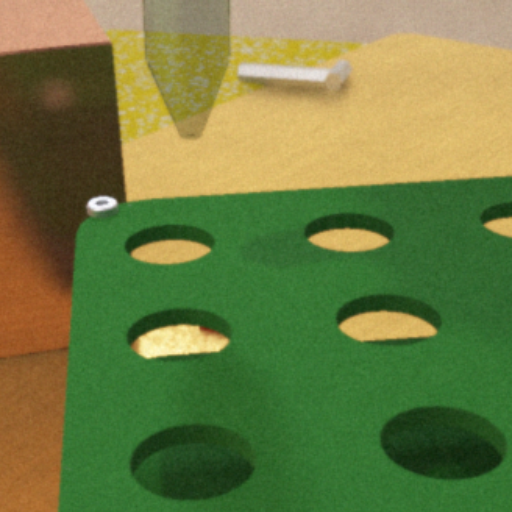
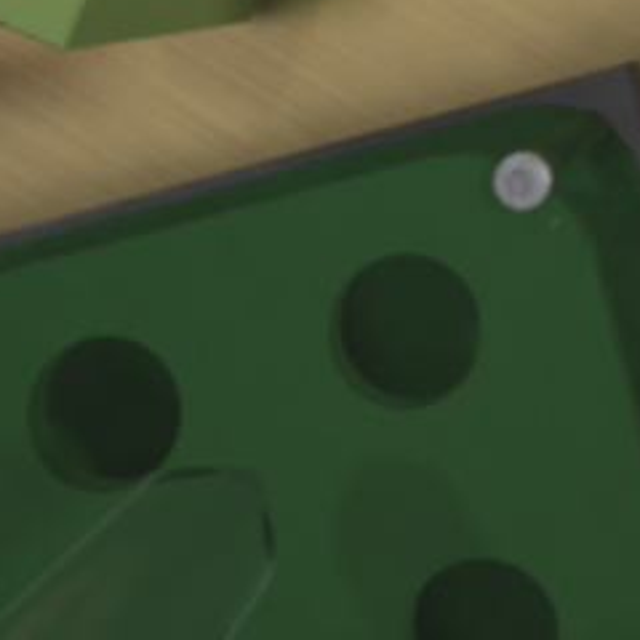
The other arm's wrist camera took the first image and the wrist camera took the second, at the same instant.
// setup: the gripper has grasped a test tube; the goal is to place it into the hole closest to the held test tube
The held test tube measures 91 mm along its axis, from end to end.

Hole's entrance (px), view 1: [169, 243]
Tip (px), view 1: [190, 137]
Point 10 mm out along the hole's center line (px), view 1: [166, 196]
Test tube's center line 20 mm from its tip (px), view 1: [186, 19]
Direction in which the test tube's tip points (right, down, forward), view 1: [0.02, 0.85, 0.53]
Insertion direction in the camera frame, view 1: [0.03, 0.80, 0.60]
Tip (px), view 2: [247, 485]
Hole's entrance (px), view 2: [404, 331]
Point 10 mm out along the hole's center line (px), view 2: [373, 361]
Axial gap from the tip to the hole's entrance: 24.6 mm
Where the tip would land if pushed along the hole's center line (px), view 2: [345, 391]
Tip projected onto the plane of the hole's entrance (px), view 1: [197, 260]
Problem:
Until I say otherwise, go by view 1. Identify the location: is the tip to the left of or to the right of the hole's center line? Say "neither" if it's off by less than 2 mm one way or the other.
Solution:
Right
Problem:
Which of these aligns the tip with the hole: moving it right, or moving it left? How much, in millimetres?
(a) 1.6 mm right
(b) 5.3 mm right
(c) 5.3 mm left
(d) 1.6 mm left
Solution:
c
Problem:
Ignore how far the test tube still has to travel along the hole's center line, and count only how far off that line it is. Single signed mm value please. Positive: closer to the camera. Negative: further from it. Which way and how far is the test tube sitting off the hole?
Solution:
8.5
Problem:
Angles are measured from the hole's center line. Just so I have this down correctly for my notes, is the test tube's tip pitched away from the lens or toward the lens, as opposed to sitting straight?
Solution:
Toward
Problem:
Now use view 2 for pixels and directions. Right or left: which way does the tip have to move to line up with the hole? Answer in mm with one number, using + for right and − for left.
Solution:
7.0
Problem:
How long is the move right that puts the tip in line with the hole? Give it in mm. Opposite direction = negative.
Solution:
7.0
